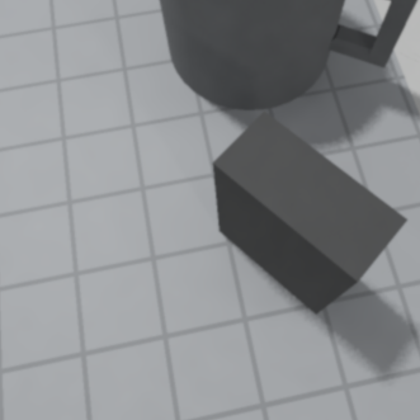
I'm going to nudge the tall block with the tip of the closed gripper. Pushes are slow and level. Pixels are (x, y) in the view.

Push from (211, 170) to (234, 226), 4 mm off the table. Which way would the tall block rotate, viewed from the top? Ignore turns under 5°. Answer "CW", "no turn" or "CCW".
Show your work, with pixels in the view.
In the view, it goes mostly down.
The center of mass is at (293, 226). Projected to the push's height, it's at (284, 248).
The push's line passes left of the center of mass.
Pushing down, left of the center of mass, turns it counterclockwise.
Answer: CCW
